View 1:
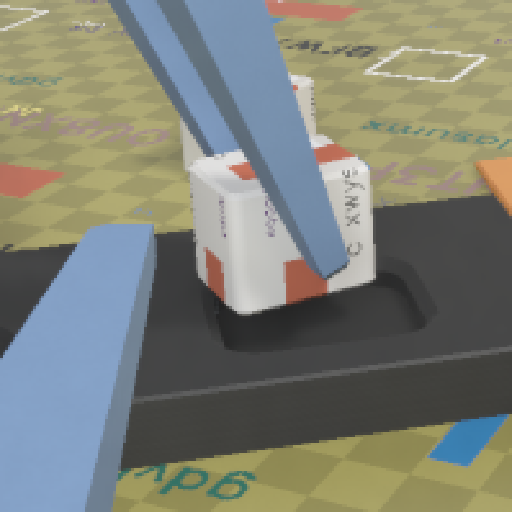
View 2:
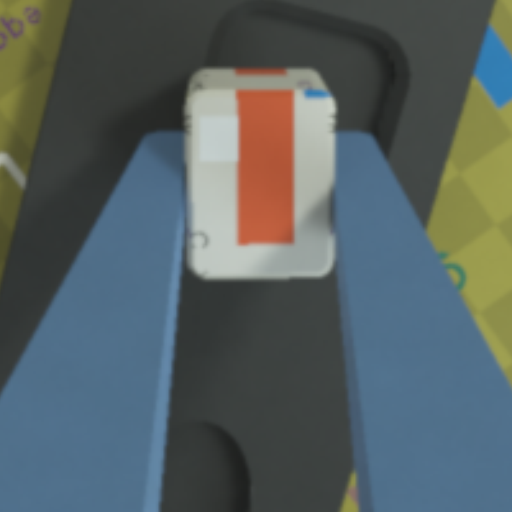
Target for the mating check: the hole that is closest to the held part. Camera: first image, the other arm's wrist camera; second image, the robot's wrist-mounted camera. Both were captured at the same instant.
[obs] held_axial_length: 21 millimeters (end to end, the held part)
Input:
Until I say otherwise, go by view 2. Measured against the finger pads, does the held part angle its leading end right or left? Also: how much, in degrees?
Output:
left, 1.8°

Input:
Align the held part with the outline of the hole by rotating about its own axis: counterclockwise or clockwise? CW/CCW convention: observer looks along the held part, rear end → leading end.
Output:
clockwise

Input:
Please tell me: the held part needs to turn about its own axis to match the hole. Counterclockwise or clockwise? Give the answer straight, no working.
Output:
clockwise

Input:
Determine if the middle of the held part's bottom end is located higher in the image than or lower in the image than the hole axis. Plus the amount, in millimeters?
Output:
lower, 3 mm

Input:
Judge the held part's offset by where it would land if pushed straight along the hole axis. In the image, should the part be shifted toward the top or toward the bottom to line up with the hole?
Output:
Toward the top

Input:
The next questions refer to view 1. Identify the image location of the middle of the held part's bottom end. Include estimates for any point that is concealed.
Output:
(286, 279)

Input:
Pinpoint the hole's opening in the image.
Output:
(316, 301)

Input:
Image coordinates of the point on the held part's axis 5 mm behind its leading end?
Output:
(284, 252)

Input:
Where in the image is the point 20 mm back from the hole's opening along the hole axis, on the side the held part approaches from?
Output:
(310, 190)

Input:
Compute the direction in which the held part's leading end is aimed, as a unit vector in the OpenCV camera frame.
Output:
[0.04, 0.94, 0.33]

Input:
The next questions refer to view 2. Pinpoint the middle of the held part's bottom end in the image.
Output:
(255, 151)

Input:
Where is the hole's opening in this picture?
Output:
(291, 129)

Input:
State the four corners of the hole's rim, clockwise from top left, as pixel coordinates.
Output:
(234, 1), (407, 48), (347, 252), (178, 208)

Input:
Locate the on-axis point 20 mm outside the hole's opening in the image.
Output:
(301, 158)

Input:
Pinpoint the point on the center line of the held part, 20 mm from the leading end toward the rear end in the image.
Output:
(260, 184)

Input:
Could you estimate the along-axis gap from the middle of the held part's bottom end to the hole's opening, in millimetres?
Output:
3 mm

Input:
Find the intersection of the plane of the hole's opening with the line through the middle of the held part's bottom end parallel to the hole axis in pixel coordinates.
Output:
(255, 148)

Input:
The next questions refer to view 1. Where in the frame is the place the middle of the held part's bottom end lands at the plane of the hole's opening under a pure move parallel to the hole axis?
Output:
(286, 292)
